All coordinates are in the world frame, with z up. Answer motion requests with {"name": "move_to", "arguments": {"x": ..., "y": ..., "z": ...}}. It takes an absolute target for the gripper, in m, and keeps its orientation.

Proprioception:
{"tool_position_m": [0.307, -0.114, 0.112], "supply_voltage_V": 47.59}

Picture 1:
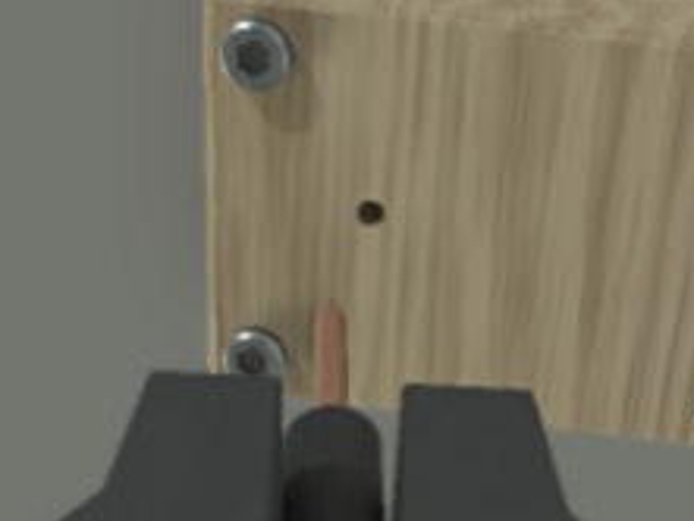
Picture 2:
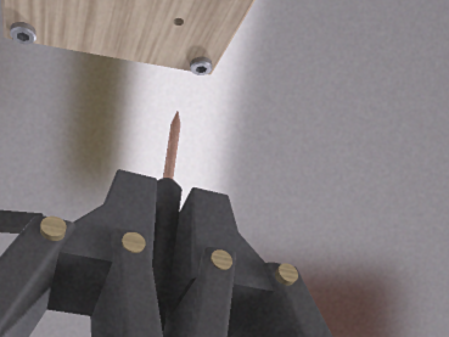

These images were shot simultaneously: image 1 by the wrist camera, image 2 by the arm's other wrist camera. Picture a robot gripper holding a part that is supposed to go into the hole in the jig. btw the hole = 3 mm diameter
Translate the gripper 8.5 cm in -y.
{"name": "move_to", "arguments": {"x": 0.307, "y": -0.199, "z": 0.112}}
